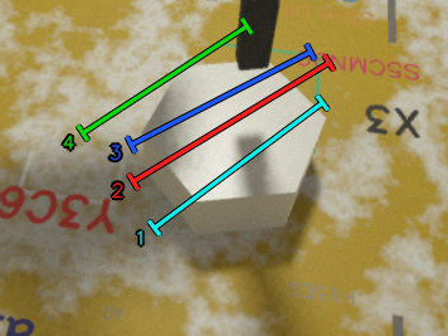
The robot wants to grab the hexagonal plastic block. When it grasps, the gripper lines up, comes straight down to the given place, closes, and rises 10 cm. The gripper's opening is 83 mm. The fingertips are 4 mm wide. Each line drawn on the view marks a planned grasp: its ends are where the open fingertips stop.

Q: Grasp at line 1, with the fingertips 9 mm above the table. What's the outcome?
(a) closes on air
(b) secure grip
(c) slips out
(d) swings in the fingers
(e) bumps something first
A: b
